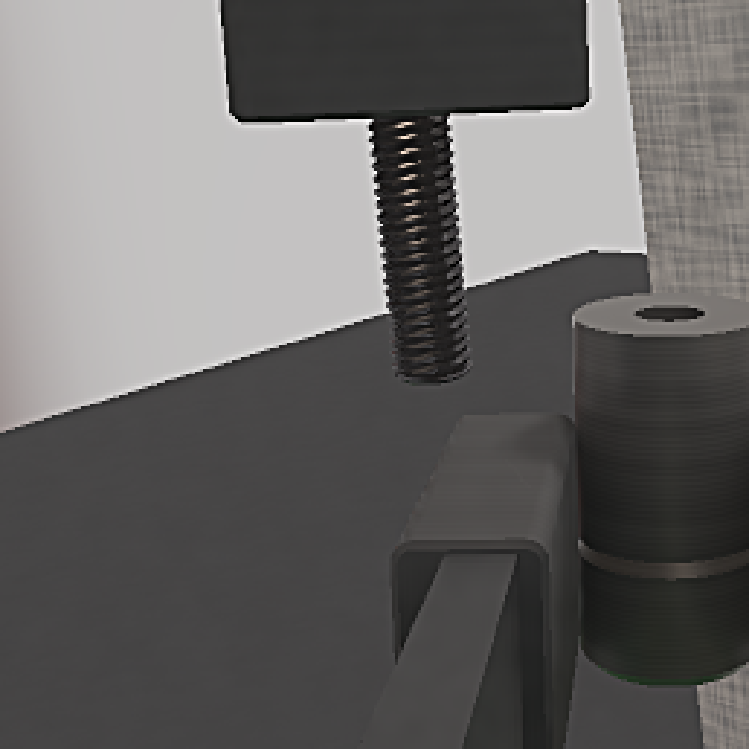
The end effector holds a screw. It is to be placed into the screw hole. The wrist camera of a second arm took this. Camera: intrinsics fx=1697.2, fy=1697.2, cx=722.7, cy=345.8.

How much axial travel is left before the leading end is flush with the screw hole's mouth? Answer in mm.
0.5 mm
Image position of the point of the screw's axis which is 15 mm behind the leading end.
(414, 178)
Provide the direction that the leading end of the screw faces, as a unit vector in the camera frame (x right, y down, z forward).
[0.03, 0.93, 0.37]
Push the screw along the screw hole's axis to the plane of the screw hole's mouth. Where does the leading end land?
(433, 378)
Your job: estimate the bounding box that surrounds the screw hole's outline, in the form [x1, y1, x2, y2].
[634, 305, 705, 321]
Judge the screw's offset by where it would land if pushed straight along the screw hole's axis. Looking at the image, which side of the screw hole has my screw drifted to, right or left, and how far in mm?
Left, 19.2 mm
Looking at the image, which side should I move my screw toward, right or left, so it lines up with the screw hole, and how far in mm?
Right, 19.2 mm
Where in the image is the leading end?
(433, 371)
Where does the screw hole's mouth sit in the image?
(669, 313)
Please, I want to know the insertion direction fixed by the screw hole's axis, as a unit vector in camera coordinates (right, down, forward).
[0.00, 0.97, 0.24]
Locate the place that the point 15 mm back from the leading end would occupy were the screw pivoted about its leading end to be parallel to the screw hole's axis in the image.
(424, 172)
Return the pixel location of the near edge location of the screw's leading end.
(431, 386)
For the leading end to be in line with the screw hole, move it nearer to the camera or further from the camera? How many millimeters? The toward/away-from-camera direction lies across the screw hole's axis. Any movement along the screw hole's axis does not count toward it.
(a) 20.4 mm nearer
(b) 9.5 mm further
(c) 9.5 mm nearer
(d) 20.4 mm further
d
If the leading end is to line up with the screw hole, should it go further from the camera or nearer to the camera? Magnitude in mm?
Further, 20.4 mm
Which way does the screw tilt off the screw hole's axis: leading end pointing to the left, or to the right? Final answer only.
Right
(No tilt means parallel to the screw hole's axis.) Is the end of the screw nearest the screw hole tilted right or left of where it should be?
right
